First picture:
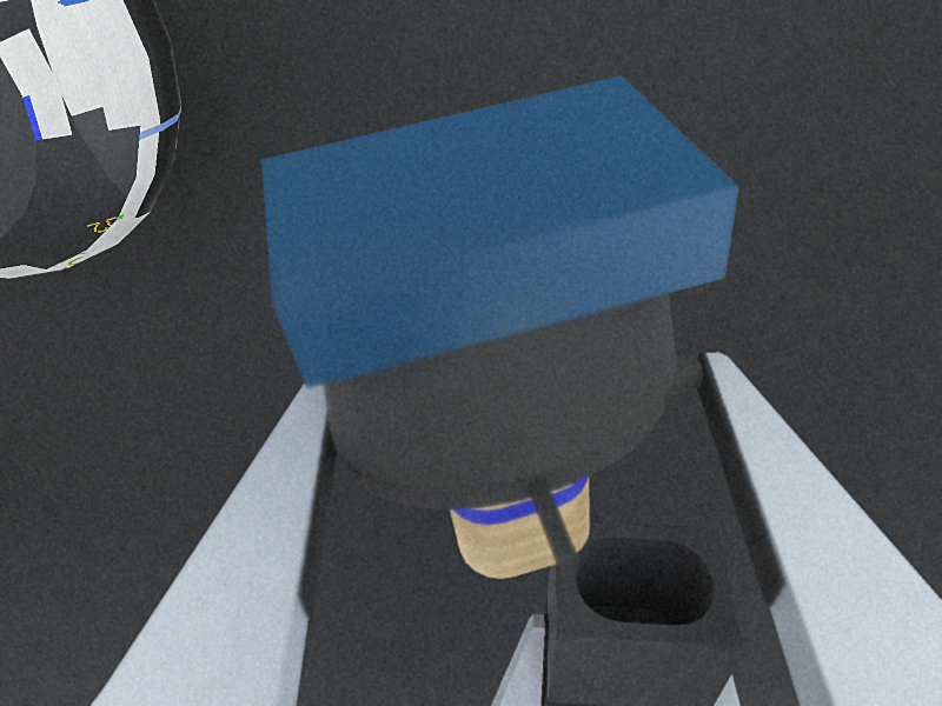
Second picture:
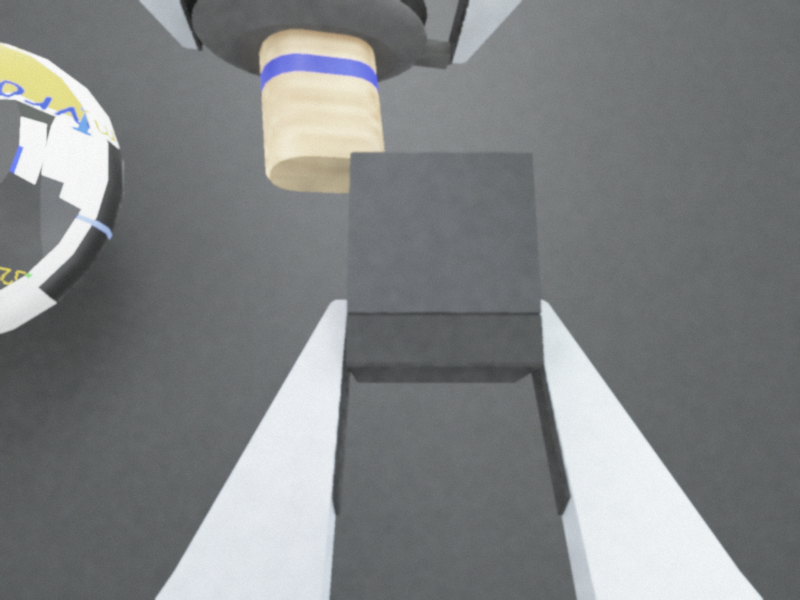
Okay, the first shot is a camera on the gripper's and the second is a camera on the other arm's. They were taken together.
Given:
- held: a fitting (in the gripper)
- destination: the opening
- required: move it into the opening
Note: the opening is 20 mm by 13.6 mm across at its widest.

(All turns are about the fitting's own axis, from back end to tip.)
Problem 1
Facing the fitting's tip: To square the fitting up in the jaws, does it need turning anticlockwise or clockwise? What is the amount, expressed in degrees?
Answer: Anticlockwise, 13 deg

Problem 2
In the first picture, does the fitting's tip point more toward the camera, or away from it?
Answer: Away

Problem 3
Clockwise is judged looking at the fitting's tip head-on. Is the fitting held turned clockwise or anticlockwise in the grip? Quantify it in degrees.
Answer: Clockwise, 13 deg

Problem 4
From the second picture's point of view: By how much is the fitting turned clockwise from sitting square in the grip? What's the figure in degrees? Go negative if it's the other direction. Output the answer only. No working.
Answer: 13
